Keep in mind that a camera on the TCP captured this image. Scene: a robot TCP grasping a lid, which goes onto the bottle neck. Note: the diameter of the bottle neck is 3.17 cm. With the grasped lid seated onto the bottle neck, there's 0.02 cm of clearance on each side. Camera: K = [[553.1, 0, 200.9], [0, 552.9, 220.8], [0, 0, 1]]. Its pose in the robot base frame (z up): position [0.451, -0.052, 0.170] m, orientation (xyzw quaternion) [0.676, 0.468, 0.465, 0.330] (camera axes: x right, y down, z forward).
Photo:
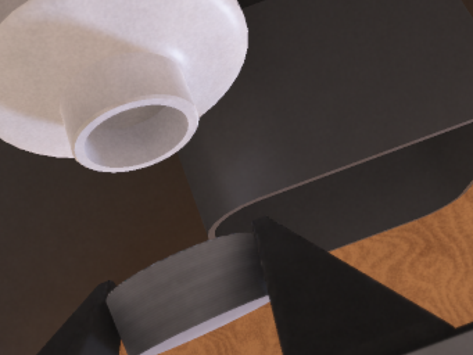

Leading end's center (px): (180, 268)
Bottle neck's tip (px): (137, 138)
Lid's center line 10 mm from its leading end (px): (199, 310)
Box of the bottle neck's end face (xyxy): [74, 98, 196, 172]
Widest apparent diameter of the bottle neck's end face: 127 px
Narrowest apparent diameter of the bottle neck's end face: 66 px
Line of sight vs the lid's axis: 79.7 deg
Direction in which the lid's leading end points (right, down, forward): [-0.41, -0.88, 0.24]

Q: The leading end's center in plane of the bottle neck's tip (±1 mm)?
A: No
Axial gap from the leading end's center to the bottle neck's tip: 34.4 mm
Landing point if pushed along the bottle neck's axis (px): (137, 138)
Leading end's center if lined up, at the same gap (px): (181, 268)

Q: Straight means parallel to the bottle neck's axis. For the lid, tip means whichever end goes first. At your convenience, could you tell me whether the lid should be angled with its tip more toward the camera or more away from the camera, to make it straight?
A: Away

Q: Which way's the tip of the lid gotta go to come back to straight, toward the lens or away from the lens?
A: Away

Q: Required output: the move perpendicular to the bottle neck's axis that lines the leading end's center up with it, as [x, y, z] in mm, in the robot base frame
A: [0.0, 0.1, 0.0]

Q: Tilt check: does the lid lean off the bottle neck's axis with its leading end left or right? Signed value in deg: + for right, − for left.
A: -5.3

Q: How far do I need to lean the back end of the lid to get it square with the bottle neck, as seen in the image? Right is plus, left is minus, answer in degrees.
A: -5.3°

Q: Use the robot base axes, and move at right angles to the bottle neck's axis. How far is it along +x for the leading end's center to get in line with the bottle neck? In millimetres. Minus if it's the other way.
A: 0.0

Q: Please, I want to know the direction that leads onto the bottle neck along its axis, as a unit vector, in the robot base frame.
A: [0.00, 0.00, -1.00]
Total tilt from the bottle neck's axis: 8.2 deg
